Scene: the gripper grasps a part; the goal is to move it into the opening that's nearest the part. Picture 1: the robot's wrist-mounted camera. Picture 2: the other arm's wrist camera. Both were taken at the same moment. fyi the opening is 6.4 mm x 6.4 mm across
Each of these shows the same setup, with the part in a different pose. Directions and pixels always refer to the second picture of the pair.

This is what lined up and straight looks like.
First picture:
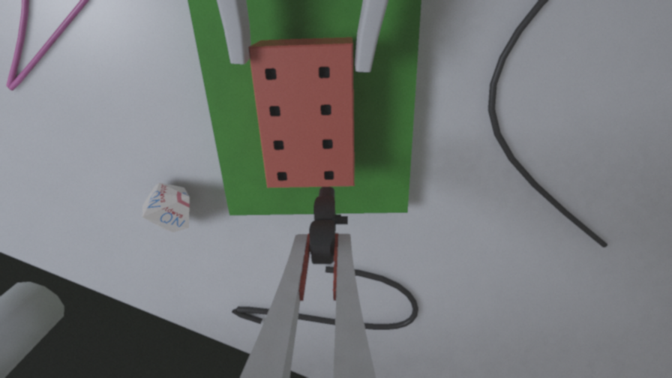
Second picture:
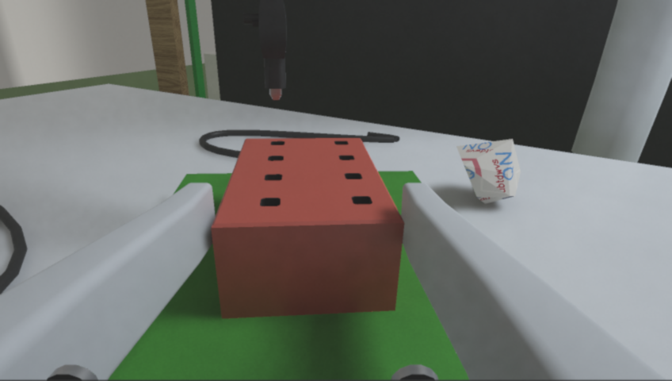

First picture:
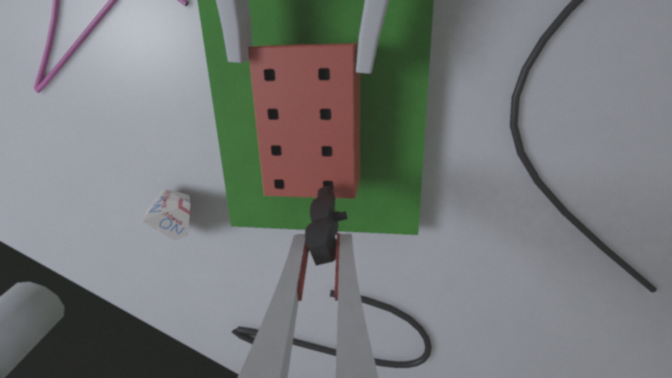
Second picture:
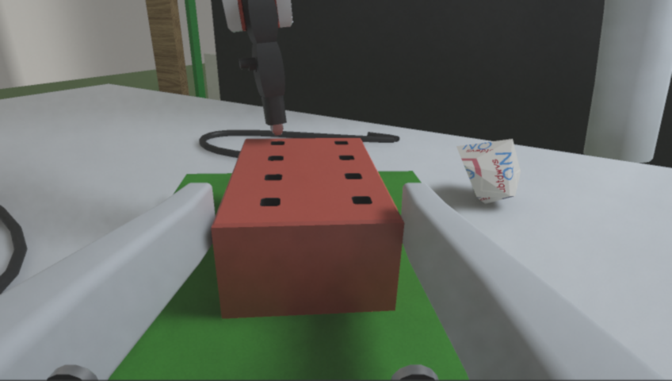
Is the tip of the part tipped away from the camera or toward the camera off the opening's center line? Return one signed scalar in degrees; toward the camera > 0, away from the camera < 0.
6

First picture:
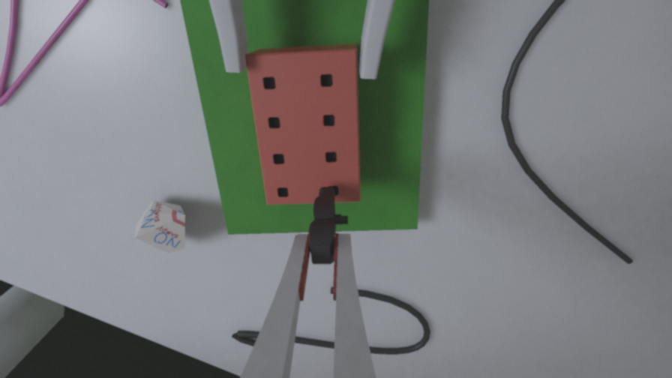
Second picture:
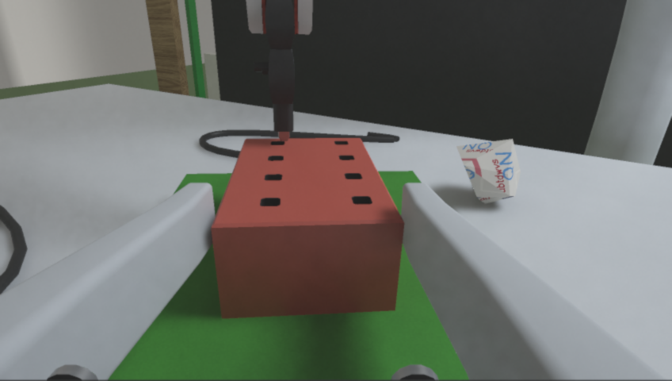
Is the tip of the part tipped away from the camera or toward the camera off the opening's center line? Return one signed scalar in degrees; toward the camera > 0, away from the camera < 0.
2

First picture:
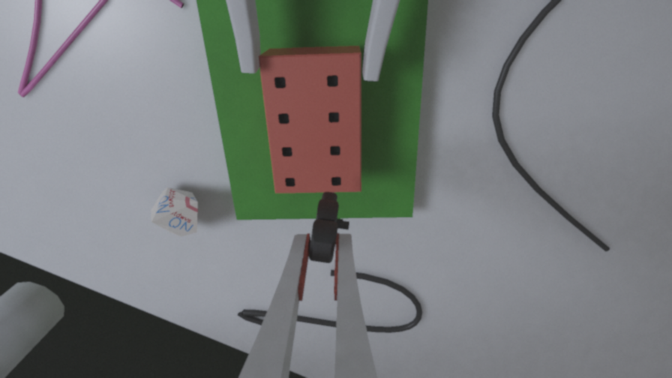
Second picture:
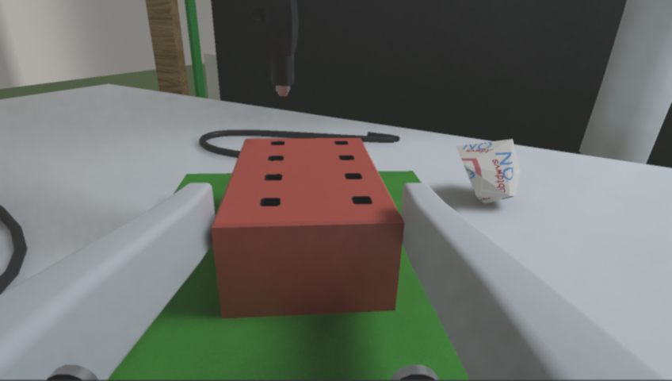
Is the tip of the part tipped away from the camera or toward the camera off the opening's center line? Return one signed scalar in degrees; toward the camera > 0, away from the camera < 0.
-5

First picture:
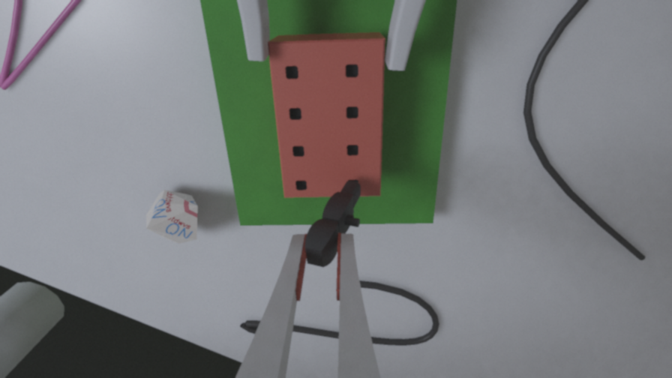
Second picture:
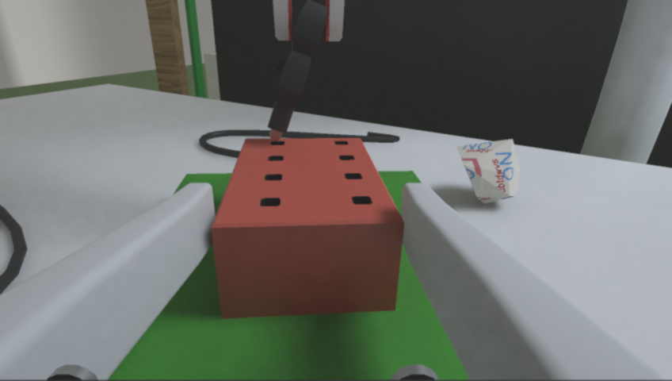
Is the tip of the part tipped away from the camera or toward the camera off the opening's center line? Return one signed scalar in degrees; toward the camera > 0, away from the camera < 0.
6

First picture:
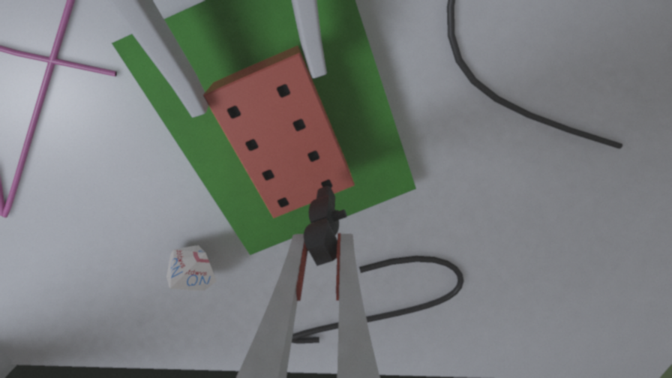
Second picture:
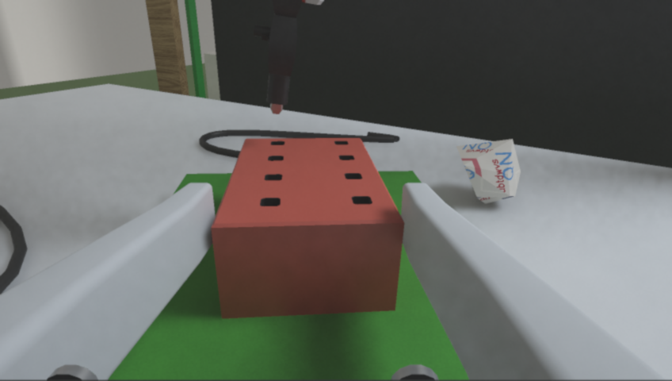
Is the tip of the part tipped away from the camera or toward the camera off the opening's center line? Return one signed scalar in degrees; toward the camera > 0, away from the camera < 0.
-3
